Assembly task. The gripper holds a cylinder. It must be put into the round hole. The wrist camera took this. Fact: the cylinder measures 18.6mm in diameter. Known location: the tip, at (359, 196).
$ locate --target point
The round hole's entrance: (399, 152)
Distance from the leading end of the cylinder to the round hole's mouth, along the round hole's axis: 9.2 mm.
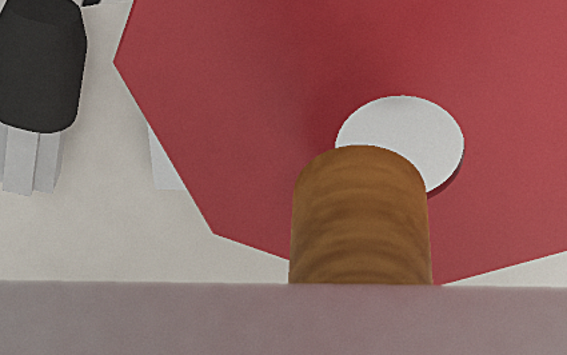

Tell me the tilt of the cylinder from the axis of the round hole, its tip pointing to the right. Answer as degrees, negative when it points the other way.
0
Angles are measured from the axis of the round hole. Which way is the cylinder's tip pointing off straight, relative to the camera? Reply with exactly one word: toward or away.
toward
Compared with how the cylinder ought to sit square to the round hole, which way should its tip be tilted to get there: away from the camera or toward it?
Away from the camera
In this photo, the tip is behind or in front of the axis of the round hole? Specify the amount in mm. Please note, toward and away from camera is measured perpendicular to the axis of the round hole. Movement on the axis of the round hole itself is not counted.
behind, 1 mm
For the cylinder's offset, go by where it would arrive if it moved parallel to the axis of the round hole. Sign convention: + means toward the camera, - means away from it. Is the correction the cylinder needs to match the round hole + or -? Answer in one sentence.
The correction is +.
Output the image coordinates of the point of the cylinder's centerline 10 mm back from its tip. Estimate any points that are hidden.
(360, 247)
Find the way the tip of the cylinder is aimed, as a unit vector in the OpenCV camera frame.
[-0.01, -0.73, 0.68]
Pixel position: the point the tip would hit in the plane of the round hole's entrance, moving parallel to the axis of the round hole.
(360, 159)
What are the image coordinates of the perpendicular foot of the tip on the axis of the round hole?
(401, 189)
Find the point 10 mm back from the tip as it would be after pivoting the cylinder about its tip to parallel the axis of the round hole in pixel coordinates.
(359, 240)
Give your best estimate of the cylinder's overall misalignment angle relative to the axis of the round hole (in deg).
7 degrees
